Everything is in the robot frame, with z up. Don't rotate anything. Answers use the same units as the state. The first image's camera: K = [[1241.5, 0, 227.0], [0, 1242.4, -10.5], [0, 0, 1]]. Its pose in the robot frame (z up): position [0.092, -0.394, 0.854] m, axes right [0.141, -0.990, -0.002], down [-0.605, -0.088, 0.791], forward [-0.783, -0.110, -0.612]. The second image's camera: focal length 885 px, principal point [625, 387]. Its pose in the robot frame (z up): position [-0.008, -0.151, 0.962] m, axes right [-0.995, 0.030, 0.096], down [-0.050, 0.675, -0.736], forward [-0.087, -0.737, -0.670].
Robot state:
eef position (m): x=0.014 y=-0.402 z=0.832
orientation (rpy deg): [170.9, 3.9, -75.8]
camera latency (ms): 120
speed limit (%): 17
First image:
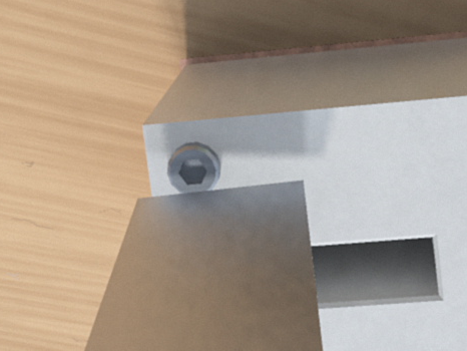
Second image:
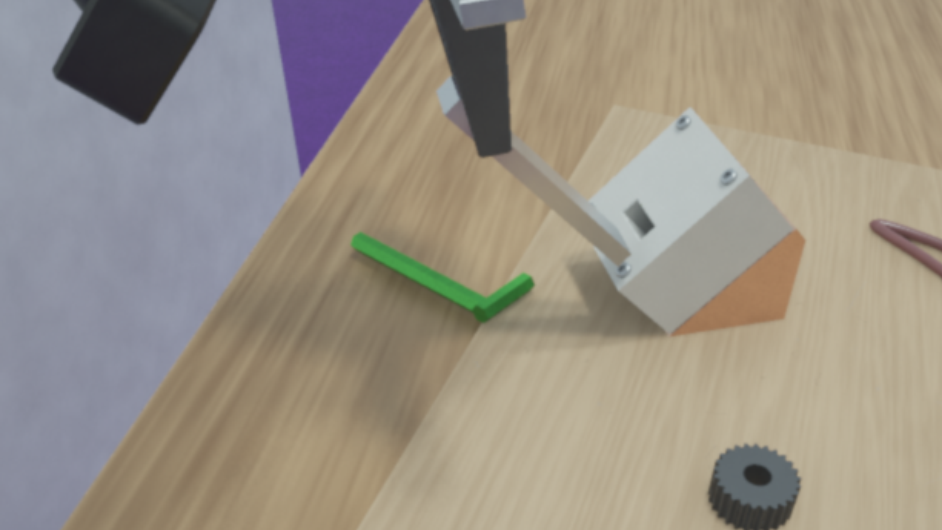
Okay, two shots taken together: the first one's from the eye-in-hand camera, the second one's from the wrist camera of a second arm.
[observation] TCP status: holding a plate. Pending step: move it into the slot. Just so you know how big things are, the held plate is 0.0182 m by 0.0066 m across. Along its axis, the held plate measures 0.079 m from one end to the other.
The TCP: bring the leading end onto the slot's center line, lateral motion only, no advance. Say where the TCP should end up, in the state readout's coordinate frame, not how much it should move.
x=0.011 y=-0.417 z=0.839
